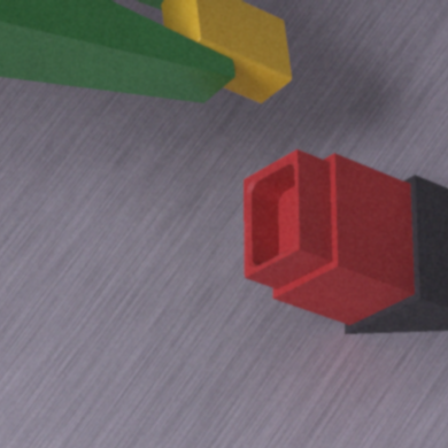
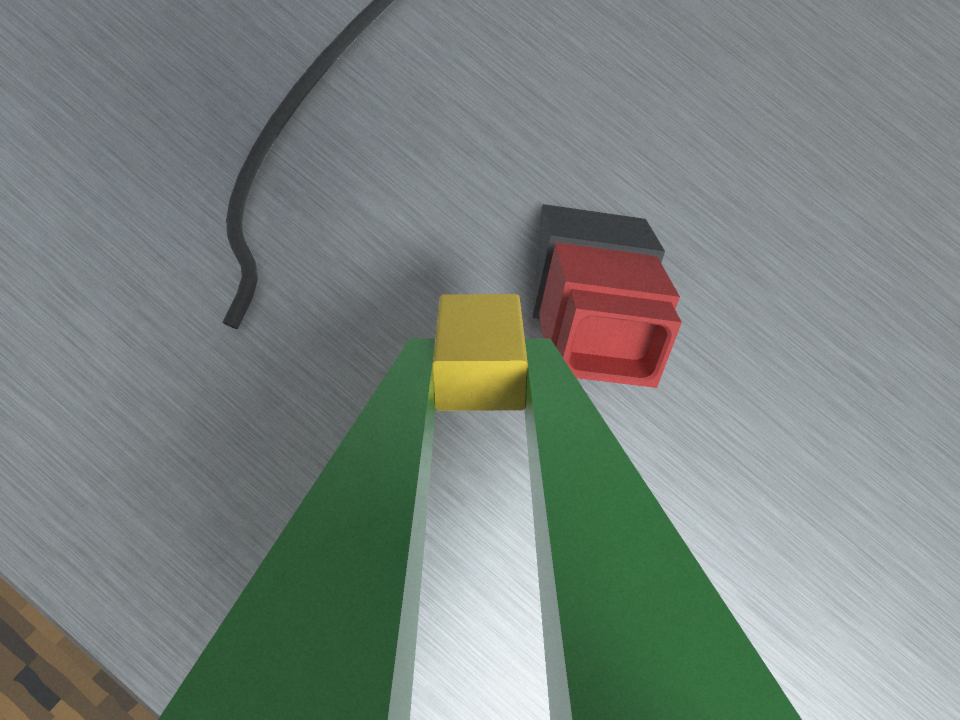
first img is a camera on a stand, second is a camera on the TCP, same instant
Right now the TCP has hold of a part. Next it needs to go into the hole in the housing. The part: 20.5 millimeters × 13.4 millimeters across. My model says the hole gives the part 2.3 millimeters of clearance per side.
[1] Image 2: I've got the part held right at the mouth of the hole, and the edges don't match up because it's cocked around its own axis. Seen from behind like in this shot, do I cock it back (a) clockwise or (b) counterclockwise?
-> a
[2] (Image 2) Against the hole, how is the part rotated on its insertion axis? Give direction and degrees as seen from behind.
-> Anticlockwise 8°
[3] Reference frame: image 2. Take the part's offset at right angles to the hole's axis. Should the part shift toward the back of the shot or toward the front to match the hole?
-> Toward the back
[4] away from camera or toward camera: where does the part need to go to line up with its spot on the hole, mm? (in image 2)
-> away from camera, 22 mm
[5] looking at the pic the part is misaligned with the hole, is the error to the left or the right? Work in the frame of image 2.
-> to the left
